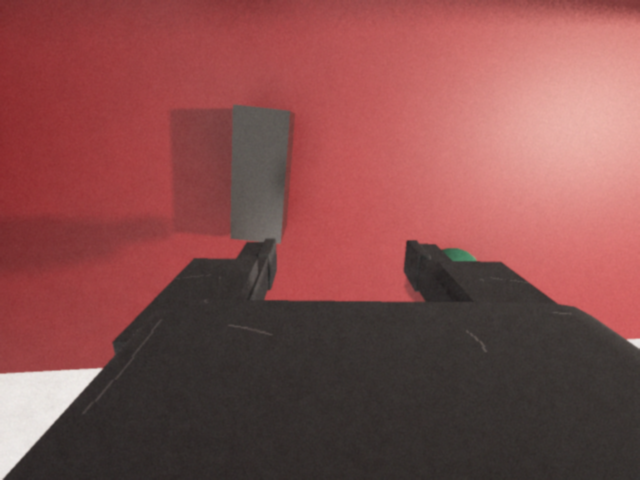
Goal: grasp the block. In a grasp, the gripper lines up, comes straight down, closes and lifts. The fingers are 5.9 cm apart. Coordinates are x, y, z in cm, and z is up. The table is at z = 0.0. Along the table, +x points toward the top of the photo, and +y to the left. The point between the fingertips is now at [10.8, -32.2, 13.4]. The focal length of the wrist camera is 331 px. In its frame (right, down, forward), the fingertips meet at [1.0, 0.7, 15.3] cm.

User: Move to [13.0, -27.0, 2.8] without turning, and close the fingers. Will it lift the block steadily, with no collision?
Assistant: Yes

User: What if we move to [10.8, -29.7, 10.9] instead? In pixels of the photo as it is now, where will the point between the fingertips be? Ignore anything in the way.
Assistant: [291, 238]

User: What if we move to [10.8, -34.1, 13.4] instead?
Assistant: [380, 255]
